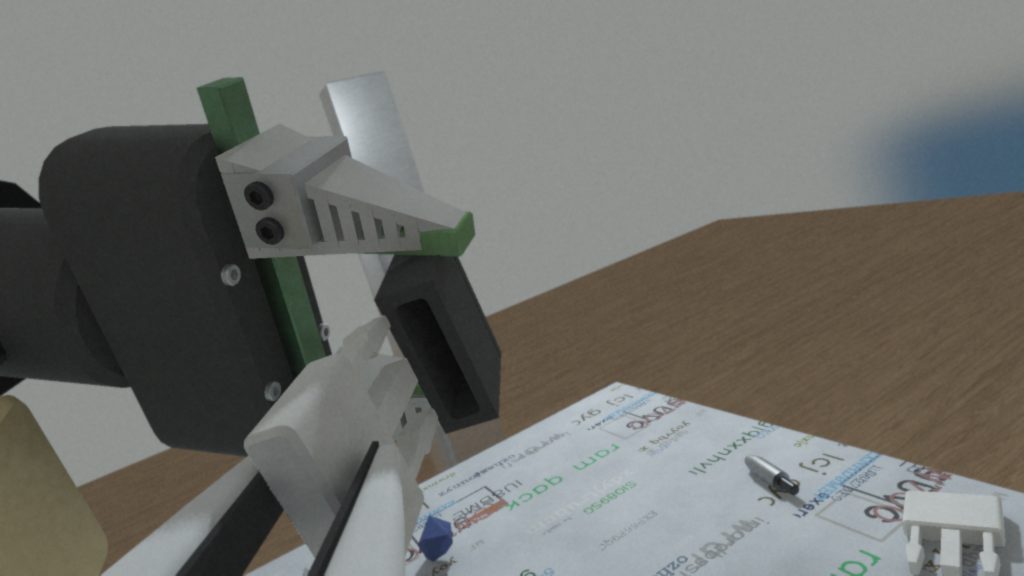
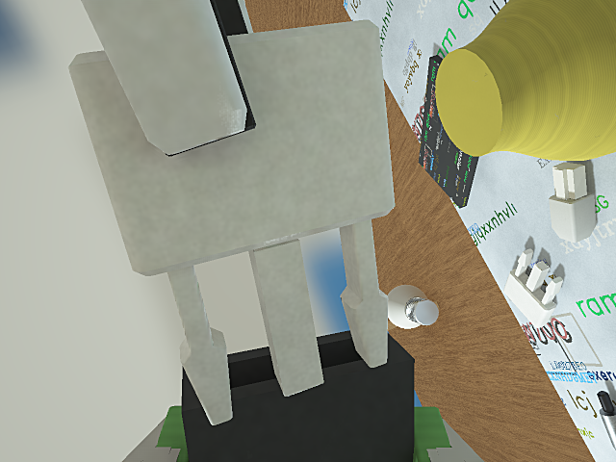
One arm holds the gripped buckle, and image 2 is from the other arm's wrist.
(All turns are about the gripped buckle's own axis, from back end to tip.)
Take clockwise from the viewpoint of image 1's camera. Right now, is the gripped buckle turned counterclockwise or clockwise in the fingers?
counterclockwise
